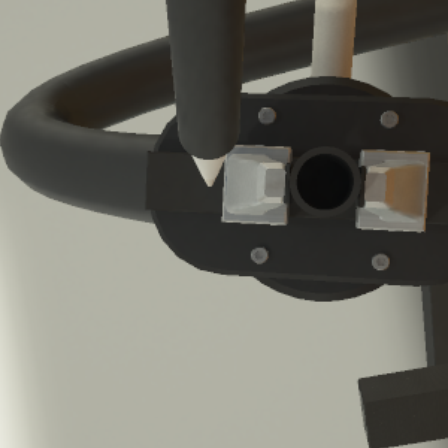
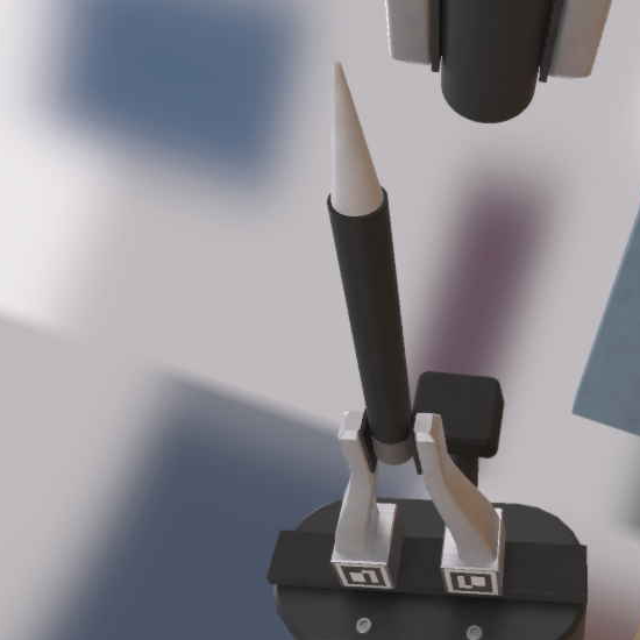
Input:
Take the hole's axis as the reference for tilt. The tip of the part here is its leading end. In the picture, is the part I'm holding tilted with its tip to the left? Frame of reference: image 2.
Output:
Yes

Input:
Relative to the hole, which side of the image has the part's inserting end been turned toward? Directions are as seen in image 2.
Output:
Left

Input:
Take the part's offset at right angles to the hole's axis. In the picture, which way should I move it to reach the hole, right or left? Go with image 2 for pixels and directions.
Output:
right

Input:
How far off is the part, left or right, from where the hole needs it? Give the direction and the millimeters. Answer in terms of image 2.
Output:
22.4 mm left

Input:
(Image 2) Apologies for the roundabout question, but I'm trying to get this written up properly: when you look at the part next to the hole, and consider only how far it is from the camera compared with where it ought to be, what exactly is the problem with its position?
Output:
It's too far from the camera

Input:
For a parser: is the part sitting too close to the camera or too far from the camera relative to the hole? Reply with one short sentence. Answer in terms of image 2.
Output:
It is too far from the camera.

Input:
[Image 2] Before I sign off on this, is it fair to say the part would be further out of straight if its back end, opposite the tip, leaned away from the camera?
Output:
No

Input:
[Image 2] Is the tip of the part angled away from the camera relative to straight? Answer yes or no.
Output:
yes
